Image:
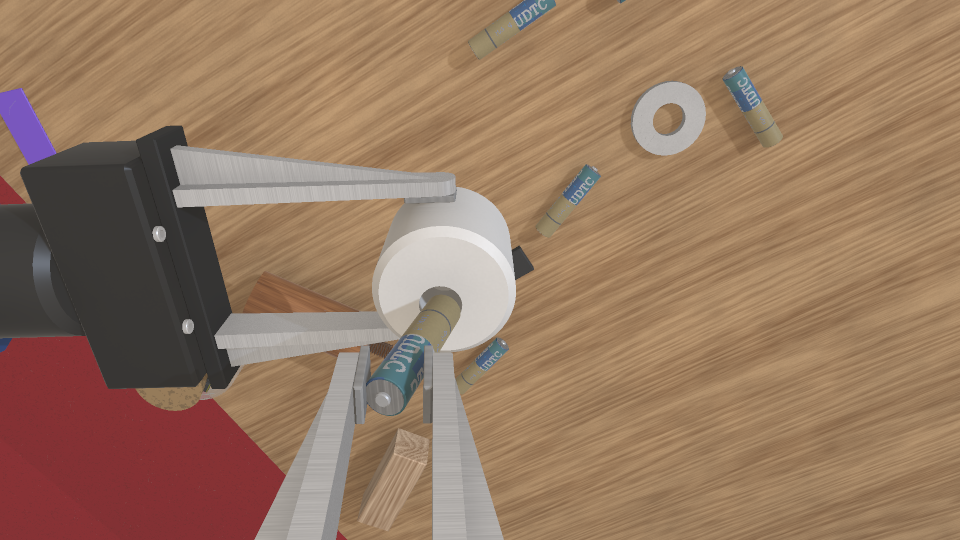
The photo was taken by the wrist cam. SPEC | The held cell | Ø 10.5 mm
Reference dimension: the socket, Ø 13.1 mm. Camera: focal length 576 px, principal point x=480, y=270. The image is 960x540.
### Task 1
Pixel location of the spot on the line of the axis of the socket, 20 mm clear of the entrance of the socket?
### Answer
x=436, y=342
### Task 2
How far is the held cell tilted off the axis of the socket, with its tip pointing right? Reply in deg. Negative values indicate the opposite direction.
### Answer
14.9
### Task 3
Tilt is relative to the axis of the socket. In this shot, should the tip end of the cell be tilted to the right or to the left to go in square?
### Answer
It should be tilted to the left.
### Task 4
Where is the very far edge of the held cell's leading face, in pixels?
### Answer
x=442, y=324
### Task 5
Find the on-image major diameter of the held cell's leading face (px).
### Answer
34 px
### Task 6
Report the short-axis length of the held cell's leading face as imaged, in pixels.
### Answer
29 px
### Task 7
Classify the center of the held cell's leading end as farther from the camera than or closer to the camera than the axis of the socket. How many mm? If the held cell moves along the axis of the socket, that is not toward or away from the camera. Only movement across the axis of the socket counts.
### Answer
closer, 1.1 mm
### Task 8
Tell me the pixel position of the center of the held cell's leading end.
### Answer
x=443, y=310
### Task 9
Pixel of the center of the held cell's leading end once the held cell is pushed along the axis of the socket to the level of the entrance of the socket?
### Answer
x=444, y=302
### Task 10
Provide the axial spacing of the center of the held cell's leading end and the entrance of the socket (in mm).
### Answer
4.4 mm
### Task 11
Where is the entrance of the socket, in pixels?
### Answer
x=440, y=305
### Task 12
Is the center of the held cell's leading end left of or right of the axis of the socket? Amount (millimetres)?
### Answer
right, 1.1 mm
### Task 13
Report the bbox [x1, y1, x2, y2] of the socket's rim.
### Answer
[418, 286, 462, 323]
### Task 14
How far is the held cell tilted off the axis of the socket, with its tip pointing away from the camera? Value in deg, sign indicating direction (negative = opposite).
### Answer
1.1
